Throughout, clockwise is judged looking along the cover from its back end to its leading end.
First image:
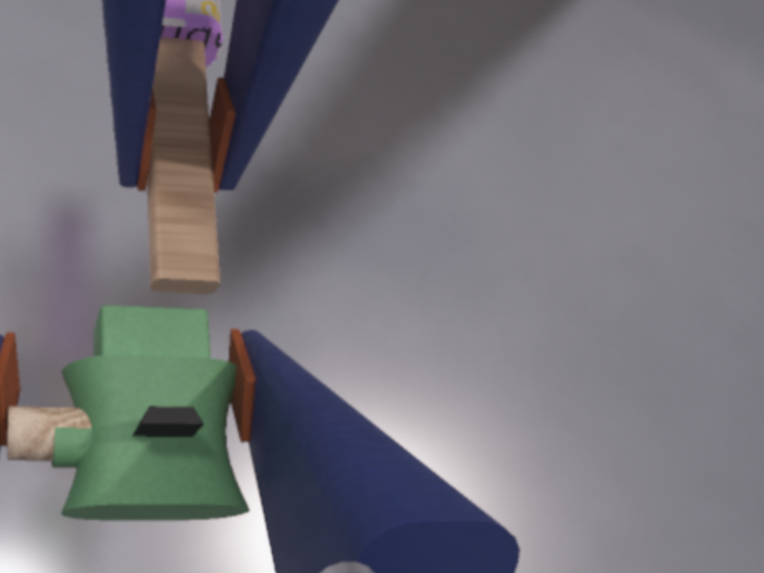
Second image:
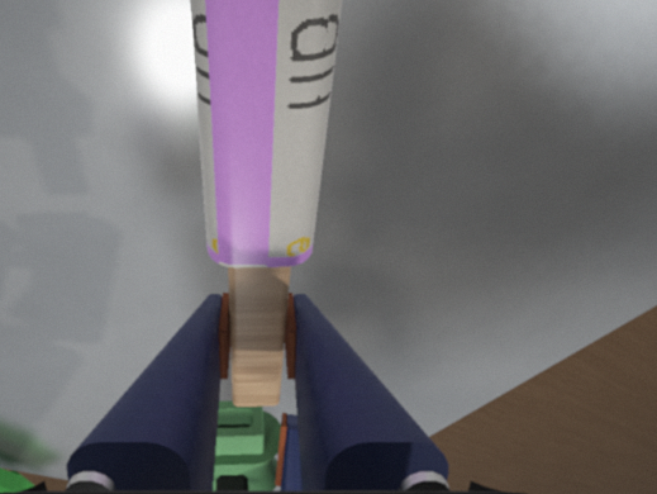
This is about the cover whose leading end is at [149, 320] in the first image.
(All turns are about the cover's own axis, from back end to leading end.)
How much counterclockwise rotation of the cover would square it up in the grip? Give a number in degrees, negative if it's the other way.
8.7
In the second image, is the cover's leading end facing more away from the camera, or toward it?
toward
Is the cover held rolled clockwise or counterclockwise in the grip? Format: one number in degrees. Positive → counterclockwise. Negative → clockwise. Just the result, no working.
-8.7
